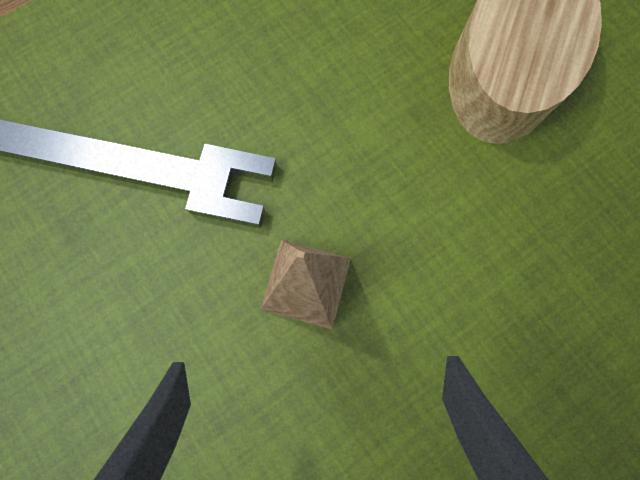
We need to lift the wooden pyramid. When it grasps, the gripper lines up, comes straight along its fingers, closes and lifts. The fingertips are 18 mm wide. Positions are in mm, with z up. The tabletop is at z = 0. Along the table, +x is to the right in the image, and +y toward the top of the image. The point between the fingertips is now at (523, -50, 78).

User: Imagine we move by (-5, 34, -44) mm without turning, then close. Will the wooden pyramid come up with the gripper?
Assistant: Yes.
